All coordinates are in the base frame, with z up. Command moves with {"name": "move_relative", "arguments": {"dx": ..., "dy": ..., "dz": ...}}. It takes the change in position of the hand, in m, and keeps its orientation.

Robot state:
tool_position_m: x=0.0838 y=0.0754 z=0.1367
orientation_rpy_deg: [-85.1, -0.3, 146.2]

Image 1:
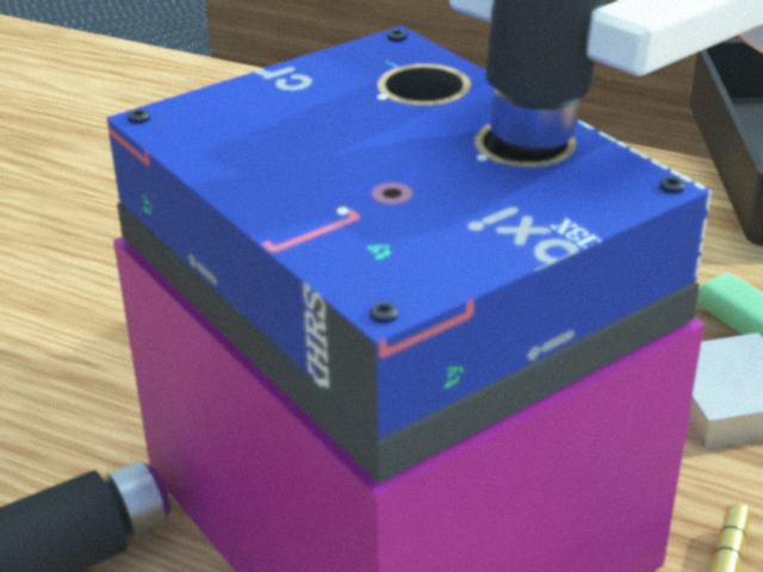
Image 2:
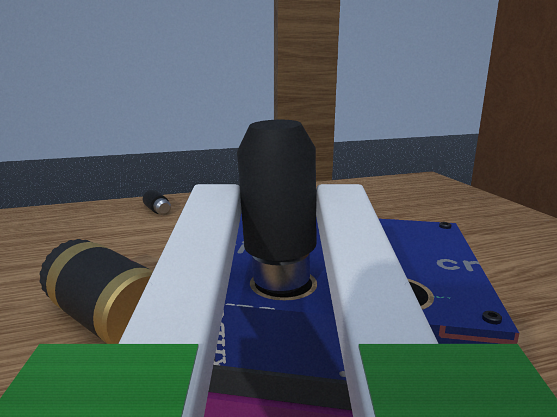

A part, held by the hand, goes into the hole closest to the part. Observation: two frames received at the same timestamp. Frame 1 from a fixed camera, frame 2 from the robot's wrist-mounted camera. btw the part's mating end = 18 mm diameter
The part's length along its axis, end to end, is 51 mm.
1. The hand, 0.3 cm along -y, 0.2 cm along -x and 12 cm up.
{"name": "move_relative", "arguments": {"dx": -0.0020, "dy": -0.0030, "dz": 0.1200}}
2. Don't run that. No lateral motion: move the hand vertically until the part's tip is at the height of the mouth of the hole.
{"name": "move_relative", "arguments": {"dx": 0.0000, "dy": 0.0000, "dz": -0.0005}}
